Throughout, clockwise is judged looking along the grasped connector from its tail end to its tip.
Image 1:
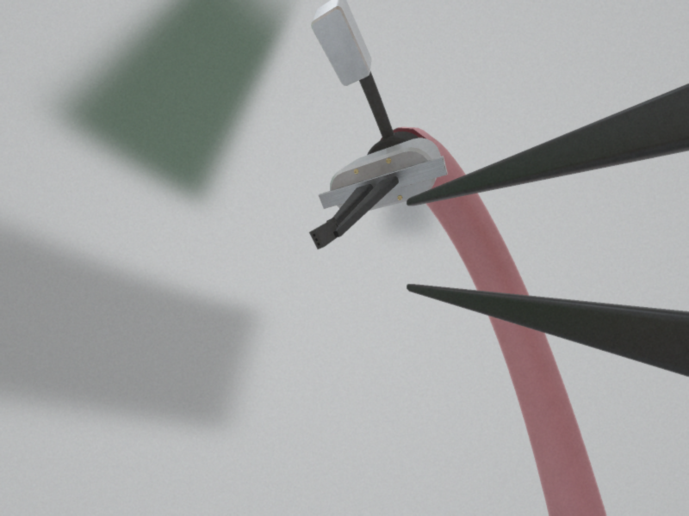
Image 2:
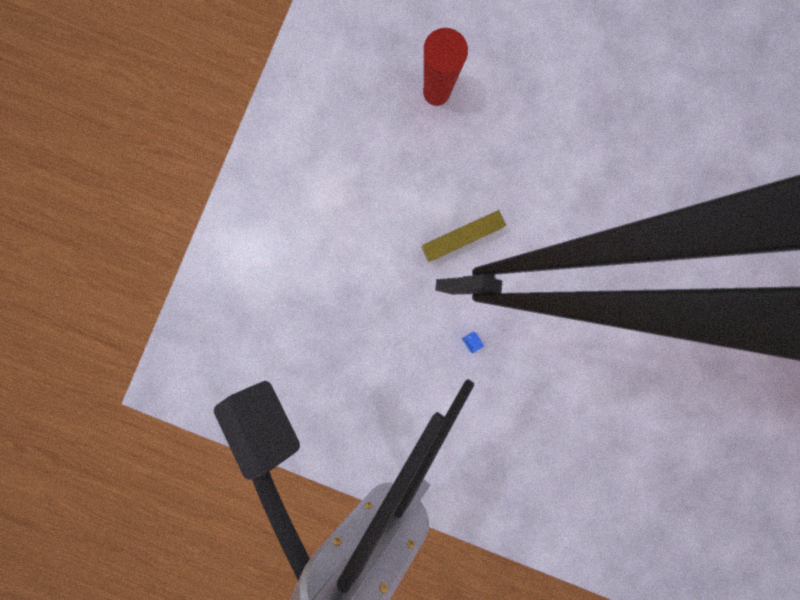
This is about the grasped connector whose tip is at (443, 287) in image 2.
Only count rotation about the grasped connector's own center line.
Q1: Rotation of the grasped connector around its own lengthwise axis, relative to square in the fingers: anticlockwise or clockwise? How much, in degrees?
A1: 9° clockwise
